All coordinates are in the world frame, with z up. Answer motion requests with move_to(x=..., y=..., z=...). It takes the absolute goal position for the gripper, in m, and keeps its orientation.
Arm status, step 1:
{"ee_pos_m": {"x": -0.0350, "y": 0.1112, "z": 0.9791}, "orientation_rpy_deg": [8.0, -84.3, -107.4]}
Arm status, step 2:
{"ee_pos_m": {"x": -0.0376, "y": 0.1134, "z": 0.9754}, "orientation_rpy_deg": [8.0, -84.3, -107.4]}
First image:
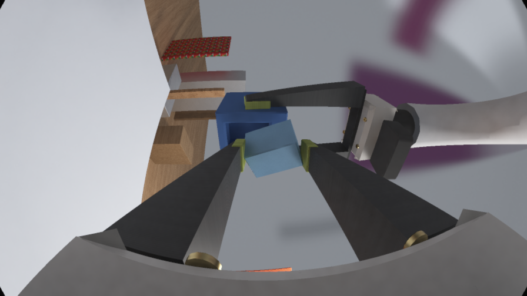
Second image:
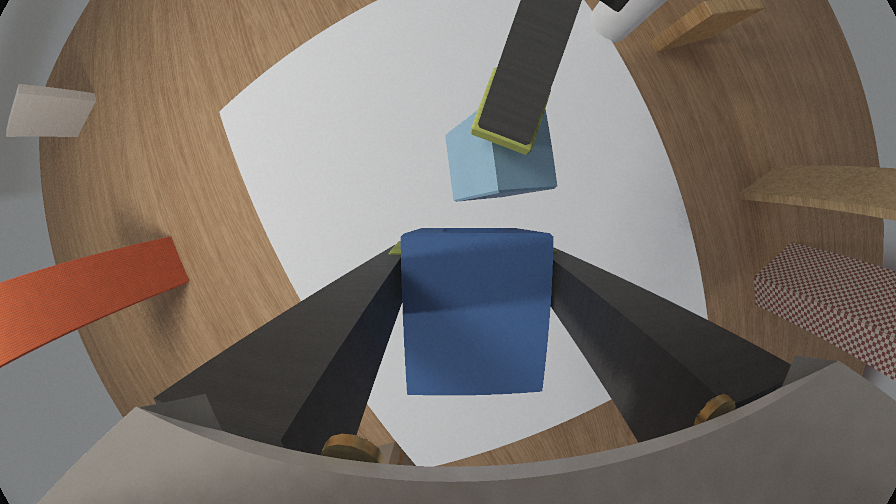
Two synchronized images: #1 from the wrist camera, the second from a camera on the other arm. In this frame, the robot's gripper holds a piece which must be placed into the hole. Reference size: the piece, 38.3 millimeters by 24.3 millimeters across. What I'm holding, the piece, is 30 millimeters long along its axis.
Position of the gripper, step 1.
{"x": -0.0350, "y": 0.1112, "z": 0.9791}
